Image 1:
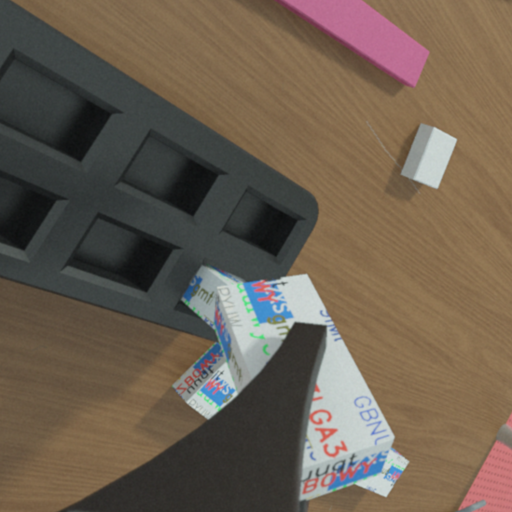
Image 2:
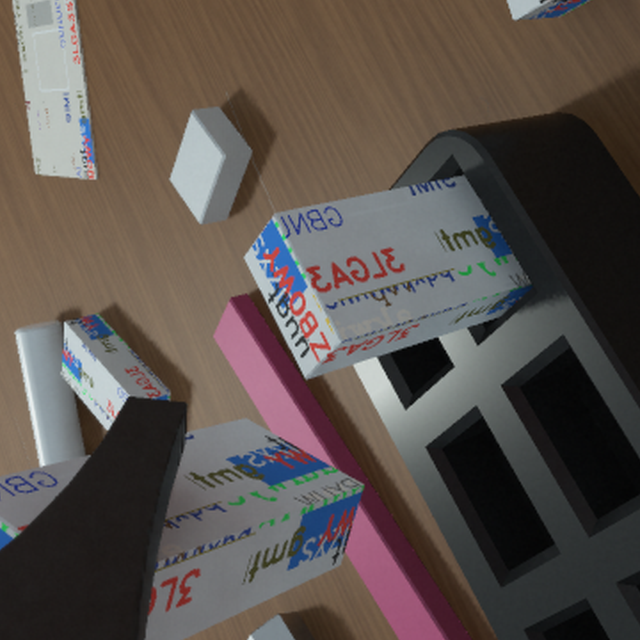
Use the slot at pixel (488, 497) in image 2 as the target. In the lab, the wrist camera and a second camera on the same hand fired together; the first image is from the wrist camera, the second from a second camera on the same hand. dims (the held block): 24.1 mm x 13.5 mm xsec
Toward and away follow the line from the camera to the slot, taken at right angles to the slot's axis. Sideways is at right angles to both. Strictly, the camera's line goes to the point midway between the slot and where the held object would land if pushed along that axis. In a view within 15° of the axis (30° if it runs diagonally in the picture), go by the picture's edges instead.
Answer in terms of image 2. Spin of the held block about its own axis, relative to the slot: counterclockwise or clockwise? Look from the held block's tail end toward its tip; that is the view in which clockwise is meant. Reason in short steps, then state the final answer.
Across its tip, its midline runs from (281, 527) to (304, 449)
Matched to the slot, that would run from (265, 508) to (321, 468)
So it's rolled about 36° counterclockwise
So: counterclockwise
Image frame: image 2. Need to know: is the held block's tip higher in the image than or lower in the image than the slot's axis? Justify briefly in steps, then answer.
Tip at (292, 489), slot at (488, 497)
Gap along the axis ≈ 47.9 mm
Pushed straight in, it lands at (501, 405)
Its miss has a component of 78.8 px toward the top of the picture
Scale that way ≈ 5.51 px/mm
Offset = 78.8 / 5.51 = 14.3 mm
So: higher
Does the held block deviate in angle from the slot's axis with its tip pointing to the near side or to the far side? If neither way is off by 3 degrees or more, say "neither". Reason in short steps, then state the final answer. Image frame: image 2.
If it were straight, the held block would be seen about 59° from end-on
It's seen about 39° from end-on
Its tail end leans 59 - 39 = 20° to the near side, so its tip points to the far side
So: far side
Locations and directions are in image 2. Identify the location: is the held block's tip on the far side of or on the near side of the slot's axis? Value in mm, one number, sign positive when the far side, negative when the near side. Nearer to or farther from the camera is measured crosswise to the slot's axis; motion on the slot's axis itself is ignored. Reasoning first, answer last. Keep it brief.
Image 2: tip at (292, 489), slot at (488, 497)
Image 1: tip at (260, 298), slot at (175, 180)
Let g be the gap along the axis, d the offset away from image 2's camera, and s the offset downward in image 2
s ≈ -14.3 mm
In image 2 it looks 27.3 mm out along the axis: 0.76 g + 0.64 d + 0.03 s = 27.3
In image 1 it looks 15.0 mm across the axis (down is positive): -1.0 d - 0.08 s = 15.0
Solving: g = 48.2 mm, d = -13.9 mm
So: -13.9
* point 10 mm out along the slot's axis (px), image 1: (190, 189)
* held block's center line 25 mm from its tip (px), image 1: (291, 367)
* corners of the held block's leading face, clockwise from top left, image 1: (216, 286), (306, 273), (299, 309), (213, 324)
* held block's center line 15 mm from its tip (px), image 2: (231, 510)
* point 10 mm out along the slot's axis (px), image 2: (451, 514)
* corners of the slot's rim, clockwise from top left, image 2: (434, 451), (476, 418), (549, 547), (501, 575)
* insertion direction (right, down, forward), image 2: [0.77, -0.16, 0.61]
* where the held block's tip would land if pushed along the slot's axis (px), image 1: (180, 238)
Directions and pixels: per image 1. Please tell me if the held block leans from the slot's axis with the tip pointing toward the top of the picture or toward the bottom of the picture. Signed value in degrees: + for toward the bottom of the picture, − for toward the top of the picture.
-20
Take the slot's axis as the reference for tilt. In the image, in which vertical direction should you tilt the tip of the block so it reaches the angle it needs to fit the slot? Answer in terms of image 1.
Down
